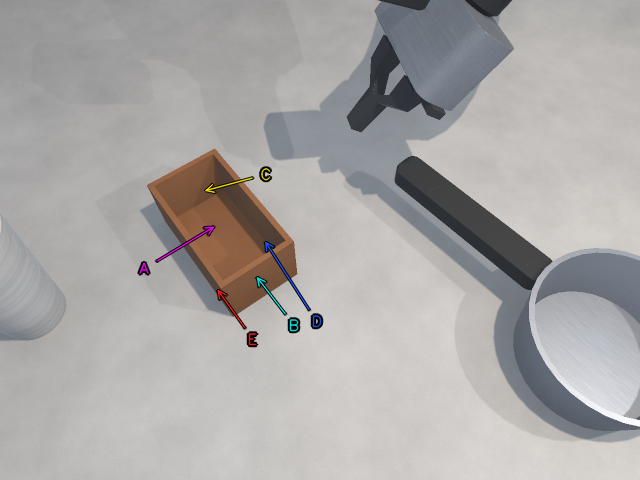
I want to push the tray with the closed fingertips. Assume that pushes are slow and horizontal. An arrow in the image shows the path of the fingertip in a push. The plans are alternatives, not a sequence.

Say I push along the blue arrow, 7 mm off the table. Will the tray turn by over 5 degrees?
Yes

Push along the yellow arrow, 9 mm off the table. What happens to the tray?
It slides, and turns counterclockwise by about 20° (seen from above).
